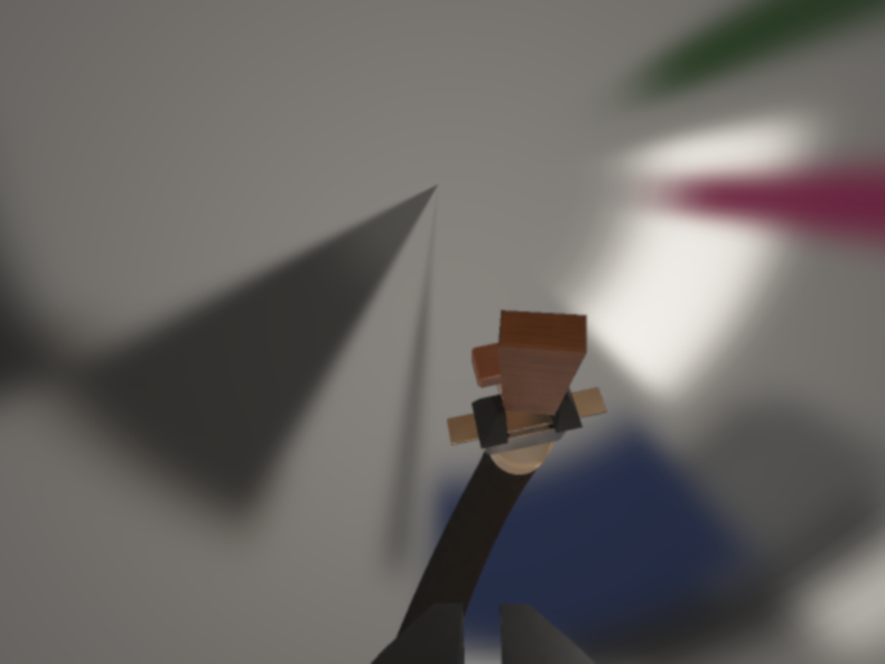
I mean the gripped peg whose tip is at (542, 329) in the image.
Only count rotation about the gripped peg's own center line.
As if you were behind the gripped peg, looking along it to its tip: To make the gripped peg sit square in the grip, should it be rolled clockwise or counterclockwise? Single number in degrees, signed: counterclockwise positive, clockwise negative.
-18

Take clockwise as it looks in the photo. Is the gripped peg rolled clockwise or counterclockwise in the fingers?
Clockwise

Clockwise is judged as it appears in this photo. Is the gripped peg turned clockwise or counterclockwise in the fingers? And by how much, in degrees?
Clockwise, 18 degrees

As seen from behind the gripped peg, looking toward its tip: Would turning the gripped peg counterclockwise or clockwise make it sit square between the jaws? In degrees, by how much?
Clockwise, 18 degrees
